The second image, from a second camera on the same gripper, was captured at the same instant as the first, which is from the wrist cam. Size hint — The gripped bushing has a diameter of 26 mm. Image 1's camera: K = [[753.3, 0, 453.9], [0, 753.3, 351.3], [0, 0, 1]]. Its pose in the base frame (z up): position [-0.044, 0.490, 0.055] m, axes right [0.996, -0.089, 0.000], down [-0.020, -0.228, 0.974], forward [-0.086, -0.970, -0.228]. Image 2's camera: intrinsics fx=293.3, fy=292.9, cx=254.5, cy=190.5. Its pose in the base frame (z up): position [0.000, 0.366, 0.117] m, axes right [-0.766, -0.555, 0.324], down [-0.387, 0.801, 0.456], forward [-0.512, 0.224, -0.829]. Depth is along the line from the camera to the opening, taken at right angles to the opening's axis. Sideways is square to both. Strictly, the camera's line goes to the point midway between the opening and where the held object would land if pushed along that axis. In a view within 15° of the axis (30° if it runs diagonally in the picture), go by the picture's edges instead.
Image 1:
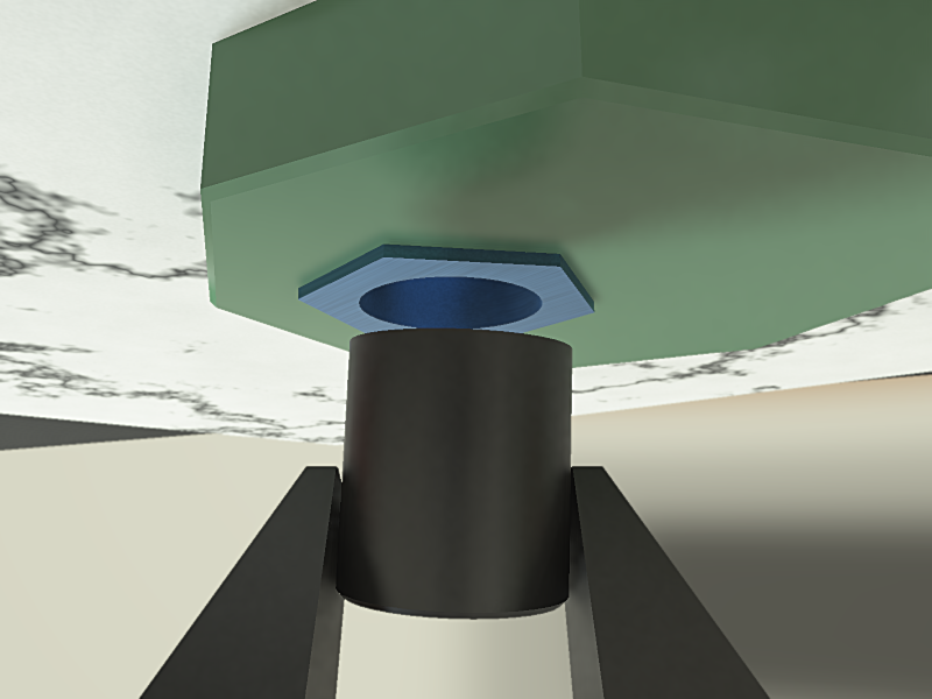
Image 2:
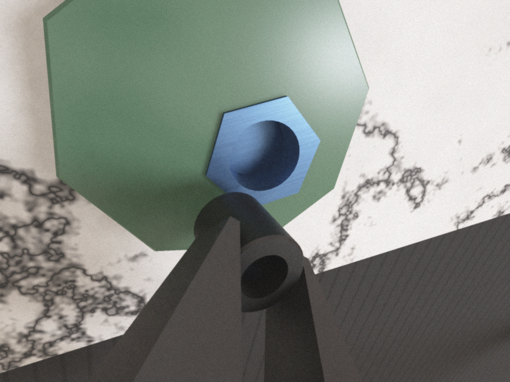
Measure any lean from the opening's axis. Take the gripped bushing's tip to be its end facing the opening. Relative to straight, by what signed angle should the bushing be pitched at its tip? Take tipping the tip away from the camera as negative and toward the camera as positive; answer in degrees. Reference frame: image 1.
-5°
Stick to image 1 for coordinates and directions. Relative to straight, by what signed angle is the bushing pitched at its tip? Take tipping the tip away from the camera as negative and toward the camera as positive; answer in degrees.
+5°
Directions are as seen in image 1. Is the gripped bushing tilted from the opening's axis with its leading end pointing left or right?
Right
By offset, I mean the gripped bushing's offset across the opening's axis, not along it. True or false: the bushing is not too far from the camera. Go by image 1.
True
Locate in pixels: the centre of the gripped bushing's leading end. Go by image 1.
(460, 347)
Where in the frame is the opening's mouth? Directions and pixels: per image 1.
(450, 306)
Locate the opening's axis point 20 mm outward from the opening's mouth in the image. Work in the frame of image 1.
(450, 435)
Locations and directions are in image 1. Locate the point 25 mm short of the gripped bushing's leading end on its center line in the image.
(453, 565)
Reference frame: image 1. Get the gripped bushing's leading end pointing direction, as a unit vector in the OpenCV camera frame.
[0.04, -0.99, 0.14]
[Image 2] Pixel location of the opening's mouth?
(265, 157)
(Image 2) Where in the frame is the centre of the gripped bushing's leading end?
(230, 225)
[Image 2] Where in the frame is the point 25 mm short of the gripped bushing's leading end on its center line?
(259, 269)
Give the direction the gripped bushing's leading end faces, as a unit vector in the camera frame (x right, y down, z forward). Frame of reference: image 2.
[-0.40, -0.40, 0.82]
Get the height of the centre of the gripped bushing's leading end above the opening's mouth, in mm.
13 mm
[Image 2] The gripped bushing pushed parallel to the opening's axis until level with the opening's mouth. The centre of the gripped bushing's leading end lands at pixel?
(221, 207)
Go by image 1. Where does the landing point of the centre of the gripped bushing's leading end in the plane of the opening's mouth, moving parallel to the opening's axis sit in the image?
(460, 245)
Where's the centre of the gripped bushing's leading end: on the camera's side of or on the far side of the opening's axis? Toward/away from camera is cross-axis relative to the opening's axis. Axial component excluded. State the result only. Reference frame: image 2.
Far side
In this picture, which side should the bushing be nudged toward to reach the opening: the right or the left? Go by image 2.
It should be nudged toward the right.
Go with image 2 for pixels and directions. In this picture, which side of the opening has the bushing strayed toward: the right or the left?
It has strayed toward the left.
